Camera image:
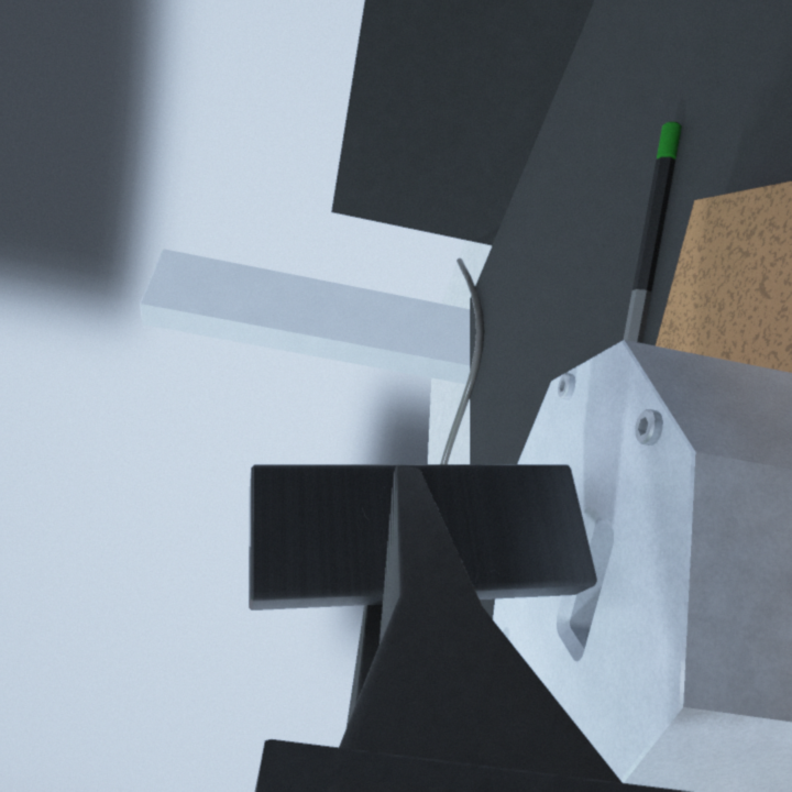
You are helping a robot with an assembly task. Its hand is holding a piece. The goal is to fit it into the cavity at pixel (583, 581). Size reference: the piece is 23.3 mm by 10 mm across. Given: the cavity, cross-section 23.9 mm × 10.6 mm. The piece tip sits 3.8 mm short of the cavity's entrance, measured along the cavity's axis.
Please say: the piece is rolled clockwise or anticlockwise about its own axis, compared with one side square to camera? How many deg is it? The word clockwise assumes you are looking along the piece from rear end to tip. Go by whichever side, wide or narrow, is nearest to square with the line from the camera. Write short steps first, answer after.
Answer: Across its tip, its midline runs from (560, 474) to (586, 587)
Square to the camera, that would run from (568, 470) to (577, 589)
So it's rolled about 16° anticlockwise
Answer: Anticlockwise, 16 deg

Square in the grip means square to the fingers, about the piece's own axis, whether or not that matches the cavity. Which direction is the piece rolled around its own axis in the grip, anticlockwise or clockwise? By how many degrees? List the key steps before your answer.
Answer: Across its tip, its midline runs from (560, 474) to (586, 587)
Square in the fingers, that would run from (550, 491) to (599, 572)
So it's rolled about 31° clockwise
Answer: Clockwise, 31 deg

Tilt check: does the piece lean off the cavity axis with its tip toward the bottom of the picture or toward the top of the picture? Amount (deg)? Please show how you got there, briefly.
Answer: Tip at (572, 528)
50 mm back along its center line: (312, 535)
If it were straight, that would be at (314, 486)
The difference has a component of 48.5 px toward the bottom of the picture
At about 5.66 px/mm, that's 48.5 / 5.66 = 8.6 mm
Its rear end leans asin(8.6 / 50) = 10° that way, so its tip points toward the top of the picture
Answer: Up, 10 deg

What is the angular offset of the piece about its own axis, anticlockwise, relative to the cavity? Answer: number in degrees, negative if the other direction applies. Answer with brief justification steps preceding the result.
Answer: Across its tip, its midline runs from (560, 474) to (586, 587)
Matched to the cavity, that would run from (579, 473) to (565, 582)
So it's rolled about 40° anticlockwise
Answer: 40

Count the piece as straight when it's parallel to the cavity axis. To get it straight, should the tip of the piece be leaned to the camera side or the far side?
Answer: Lean it 5° to the camera side.

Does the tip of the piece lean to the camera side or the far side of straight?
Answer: It leans to the far side, by 5°.

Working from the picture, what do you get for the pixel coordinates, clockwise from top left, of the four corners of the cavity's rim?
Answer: (588, 513), (610, 534), (578, 653), (559, 623)

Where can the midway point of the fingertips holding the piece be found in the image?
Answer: (394, 512)

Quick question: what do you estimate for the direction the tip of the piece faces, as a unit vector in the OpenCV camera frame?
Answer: [0.98, 0.02, 0.22]

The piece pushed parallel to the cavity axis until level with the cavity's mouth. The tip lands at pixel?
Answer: (591, 531)
